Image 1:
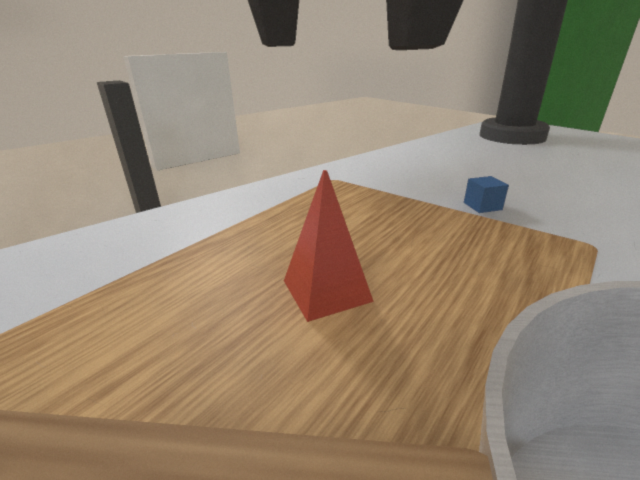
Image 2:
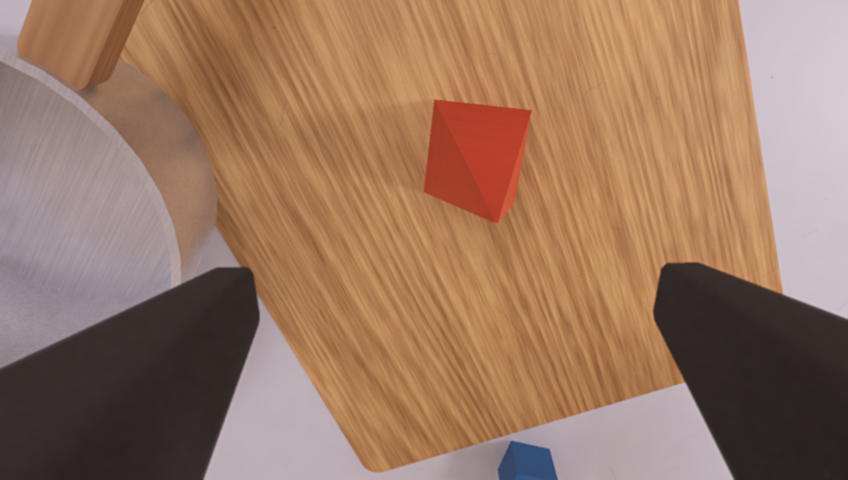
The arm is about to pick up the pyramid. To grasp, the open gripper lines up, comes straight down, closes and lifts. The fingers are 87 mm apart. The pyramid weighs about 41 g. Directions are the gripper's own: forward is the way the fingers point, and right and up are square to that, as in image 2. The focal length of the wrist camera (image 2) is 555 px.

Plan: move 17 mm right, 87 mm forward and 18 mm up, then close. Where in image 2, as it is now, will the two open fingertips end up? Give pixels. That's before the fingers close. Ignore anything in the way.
(366, 120) and (618, 117)

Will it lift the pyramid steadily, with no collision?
No.

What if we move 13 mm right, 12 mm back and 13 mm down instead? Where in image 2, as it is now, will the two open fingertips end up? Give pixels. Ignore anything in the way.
(311, 376) and (731, 373)

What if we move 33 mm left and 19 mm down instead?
(127, 364) and (501, 361)

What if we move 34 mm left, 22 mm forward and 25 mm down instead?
(169, 332) and (486, 329)

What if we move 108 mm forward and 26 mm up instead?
(326, 86) and (559, 83)

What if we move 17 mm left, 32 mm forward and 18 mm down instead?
(238, 290) and (544, 287)

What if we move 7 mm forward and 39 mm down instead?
(285, 409) and (621, 406)

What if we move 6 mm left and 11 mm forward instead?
(242, 270) and (611, 266)
